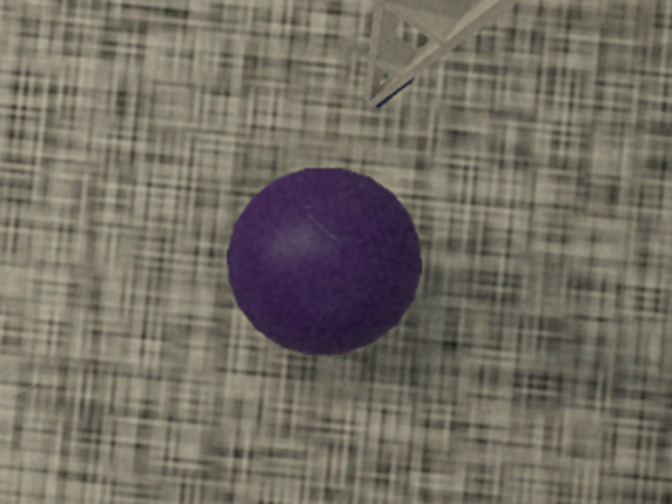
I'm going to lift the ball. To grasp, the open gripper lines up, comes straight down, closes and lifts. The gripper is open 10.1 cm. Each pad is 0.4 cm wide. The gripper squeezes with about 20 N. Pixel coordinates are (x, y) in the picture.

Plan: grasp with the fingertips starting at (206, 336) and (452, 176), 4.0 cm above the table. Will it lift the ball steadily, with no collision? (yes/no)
yes
